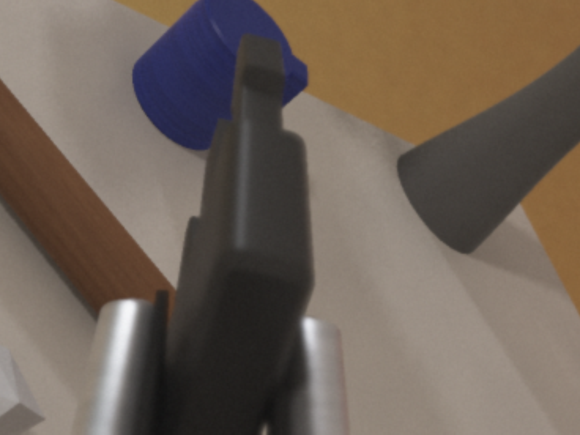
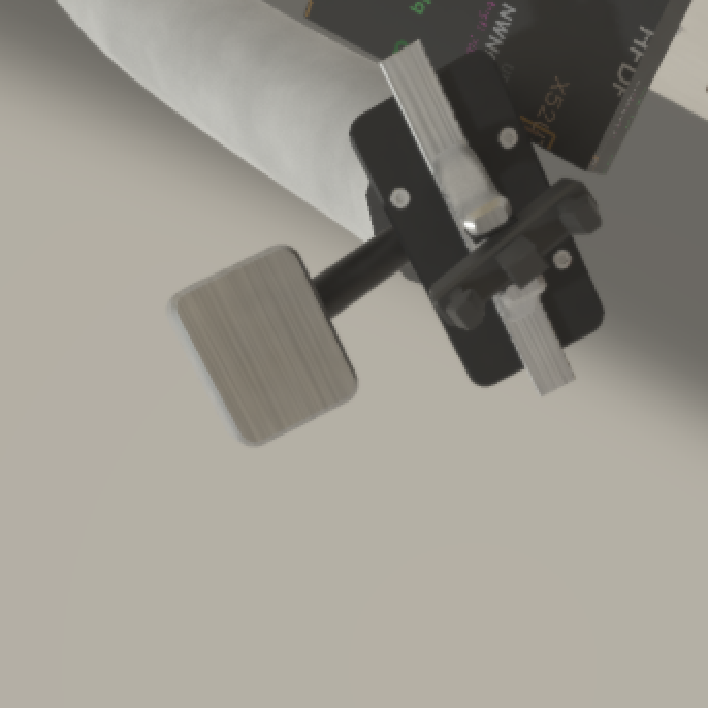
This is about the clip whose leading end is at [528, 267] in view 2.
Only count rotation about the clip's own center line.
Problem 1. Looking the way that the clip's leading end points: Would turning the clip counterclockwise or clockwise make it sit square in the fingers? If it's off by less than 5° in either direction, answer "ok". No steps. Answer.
Counterclockwise
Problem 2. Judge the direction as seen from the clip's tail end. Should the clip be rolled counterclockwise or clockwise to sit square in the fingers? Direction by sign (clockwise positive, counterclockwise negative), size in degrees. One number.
-11
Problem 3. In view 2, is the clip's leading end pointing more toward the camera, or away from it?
Toward
